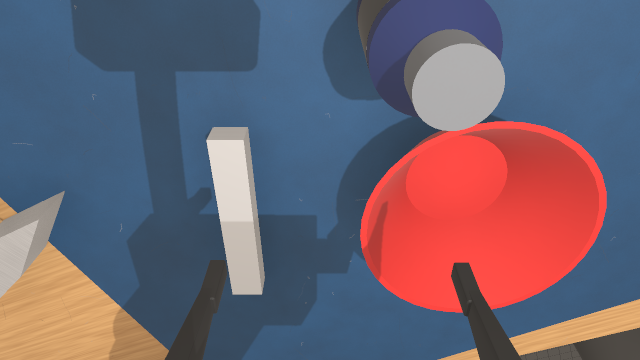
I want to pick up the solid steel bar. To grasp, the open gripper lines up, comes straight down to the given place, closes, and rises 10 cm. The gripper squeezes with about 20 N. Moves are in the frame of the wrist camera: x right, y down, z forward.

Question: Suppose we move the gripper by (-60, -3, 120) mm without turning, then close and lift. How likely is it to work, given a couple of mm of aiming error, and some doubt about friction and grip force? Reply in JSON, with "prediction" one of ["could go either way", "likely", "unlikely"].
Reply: {"prediction": "could go either way"}

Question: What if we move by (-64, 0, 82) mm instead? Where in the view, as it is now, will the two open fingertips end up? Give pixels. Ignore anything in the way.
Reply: (142, 238) and (292, 239)

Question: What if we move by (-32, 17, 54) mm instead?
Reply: (185, 279) and (354, 281)
